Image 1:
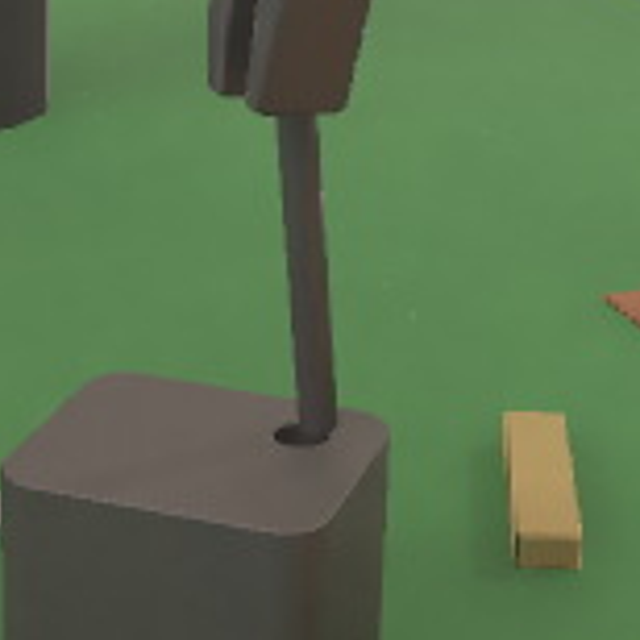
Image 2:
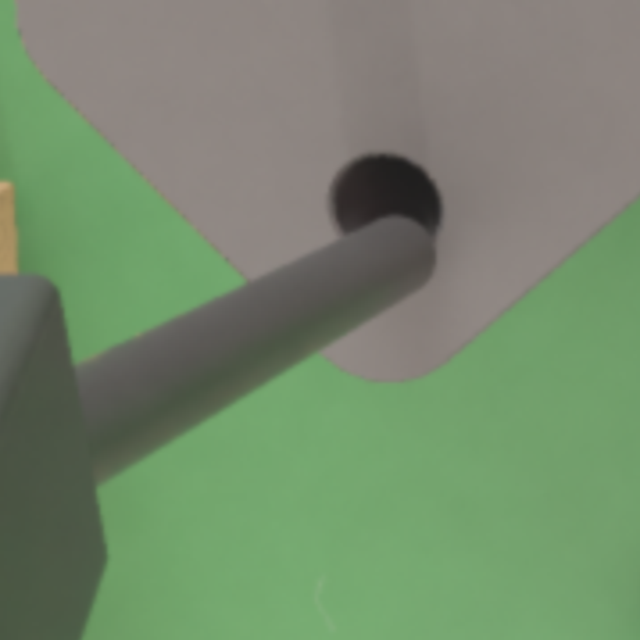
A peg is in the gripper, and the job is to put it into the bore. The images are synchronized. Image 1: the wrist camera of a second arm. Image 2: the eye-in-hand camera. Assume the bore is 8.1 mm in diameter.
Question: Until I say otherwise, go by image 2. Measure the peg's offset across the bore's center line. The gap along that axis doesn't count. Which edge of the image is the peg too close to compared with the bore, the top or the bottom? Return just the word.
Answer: bottom

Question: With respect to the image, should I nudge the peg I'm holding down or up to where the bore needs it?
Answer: up

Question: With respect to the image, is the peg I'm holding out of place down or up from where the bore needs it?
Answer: down

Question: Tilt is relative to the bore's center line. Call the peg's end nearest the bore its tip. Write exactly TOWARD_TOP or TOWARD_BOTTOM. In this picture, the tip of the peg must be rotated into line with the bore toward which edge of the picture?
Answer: TOWARD_TOP

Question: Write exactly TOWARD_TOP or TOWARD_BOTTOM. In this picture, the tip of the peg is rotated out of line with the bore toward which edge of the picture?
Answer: TOWARD_BOTTOM

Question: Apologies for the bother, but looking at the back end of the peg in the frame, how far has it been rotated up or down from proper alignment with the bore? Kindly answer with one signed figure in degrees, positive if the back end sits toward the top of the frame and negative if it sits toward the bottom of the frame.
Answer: +8°

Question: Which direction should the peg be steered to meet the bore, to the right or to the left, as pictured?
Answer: It should be steered to the left.

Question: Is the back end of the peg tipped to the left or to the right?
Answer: left

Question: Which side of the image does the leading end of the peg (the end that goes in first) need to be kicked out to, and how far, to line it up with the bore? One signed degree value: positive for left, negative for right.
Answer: 3°

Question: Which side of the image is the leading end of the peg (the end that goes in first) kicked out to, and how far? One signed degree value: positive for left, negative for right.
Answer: -3°
